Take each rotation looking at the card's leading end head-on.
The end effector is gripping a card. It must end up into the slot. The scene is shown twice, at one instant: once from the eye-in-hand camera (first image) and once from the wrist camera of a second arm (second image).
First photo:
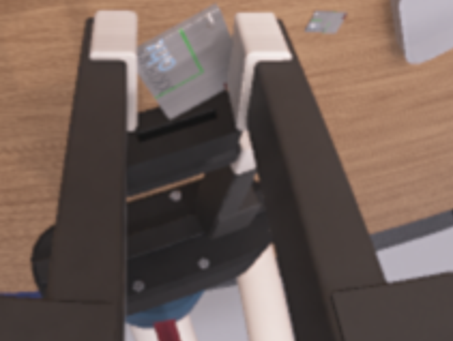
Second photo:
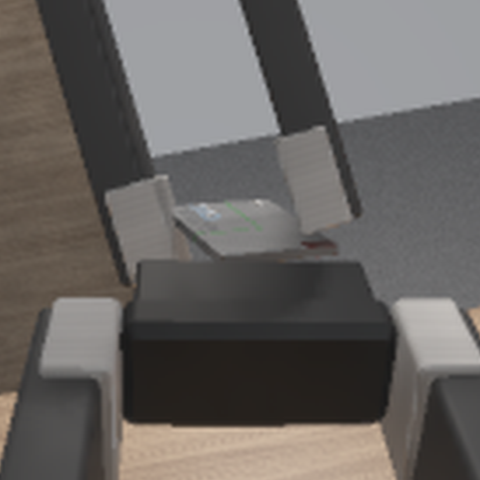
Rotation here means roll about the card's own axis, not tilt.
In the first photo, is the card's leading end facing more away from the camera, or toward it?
Away
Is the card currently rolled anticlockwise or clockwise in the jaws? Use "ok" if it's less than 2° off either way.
Clockwise
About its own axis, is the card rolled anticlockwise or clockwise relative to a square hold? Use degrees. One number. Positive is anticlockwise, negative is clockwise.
-22
